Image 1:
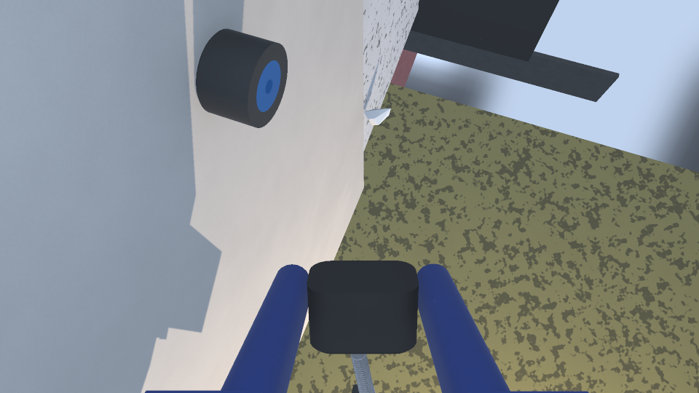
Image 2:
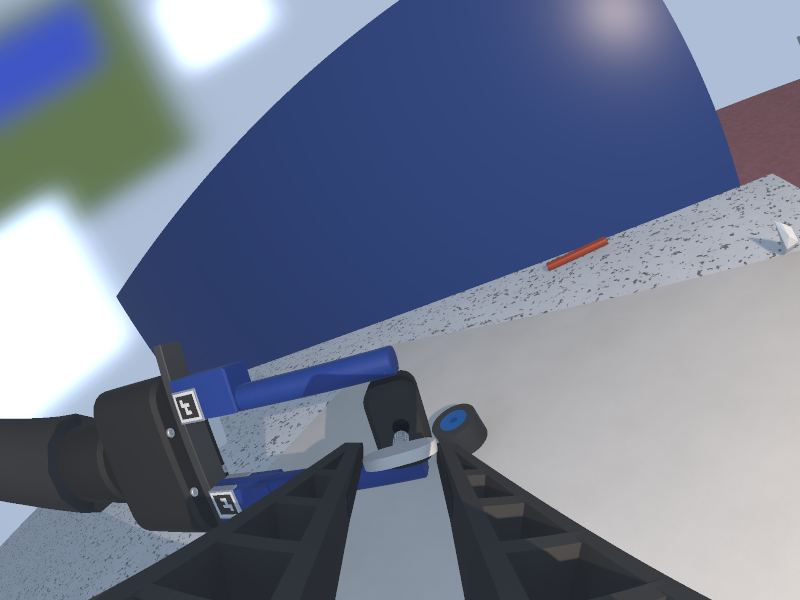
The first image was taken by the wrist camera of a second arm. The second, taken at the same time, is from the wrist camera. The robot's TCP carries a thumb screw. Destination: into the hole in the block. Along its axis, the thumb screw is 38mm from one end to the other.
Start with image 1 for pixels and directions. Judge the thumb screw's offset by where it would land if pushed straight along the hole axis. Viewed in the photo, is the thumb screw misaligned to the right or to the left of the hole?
Left

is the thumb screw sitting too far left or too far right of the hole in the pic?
too far left

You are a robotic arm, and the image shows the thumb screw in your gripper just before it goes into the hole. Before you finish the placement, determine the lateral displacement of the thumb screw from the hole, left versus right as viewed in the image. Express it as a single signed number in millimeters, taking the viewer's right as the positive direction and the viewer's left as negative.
-1.9 mm

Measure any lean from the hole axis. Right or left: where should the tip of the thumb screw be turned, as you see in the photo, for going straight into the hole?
right

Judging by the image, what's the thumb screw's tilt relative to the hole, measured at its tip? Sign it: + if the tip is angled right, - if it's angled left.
-10°
